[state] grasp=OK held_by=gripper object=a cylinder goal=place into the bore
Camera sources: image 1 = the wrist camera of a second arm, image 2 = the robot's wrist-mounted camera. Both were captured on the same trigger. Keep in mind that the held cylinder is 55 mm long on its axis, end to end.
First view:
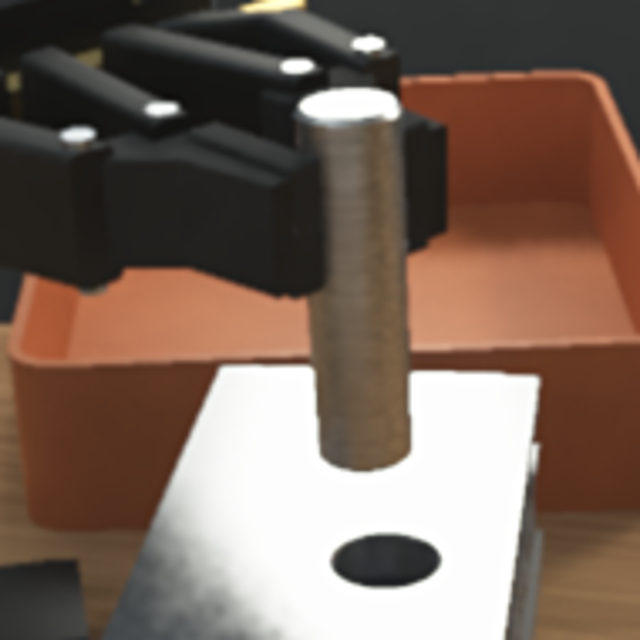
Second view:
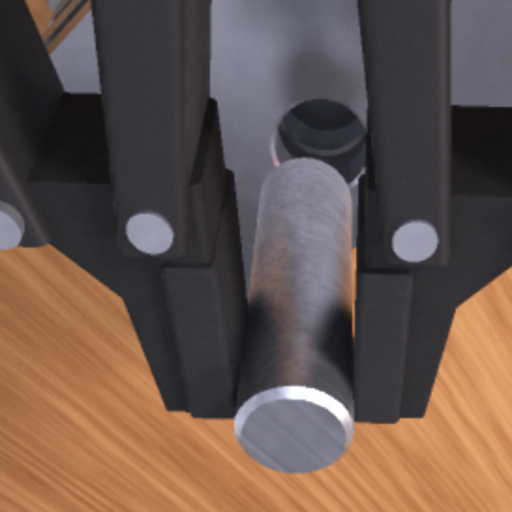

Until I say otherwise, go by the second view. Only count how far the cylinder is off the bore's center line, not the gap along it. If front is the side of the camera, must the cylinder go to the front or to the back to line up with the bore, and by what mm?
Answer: To the back, 2 mm.
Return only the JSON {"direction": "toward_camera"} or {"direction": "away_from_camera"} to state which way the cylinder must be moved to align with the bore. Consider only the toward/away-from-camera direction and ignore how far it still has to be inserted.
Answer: {"direction": "away_from_camera"}
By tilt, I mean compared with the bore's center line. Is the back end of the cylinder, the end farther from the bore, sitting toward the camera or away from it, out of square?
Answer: Toward the camera
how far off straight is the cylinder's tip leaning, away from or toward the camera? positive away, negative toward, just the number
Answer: +3°
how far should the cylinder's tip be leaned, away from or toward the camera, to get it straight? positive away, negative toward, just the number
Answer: -3°
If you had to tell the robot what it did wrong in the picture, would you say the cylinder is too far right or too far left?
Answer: I'd say it's too far left.
